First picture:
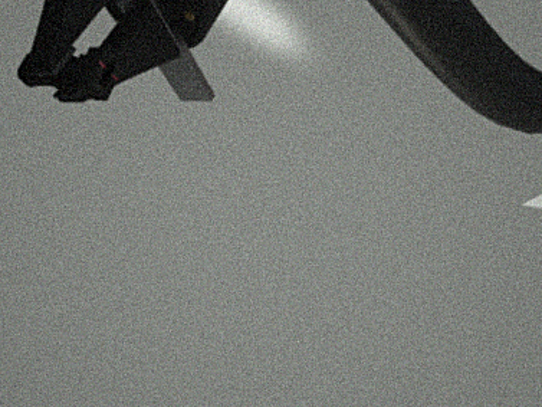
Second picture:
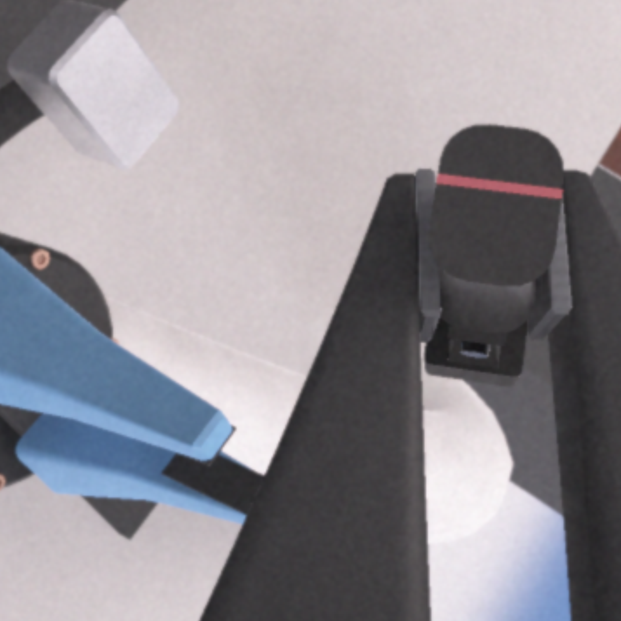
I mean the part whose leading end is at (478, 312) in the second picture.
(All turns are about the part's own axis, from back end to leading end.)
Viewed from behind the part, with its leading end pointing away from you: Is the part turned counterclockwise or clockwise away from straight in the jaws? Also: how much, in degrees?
10.4° clockwise

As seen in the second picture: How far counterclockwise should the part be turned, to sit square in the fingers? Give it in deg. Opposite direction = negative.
10.4

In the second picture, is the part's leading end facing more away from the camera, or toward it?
away
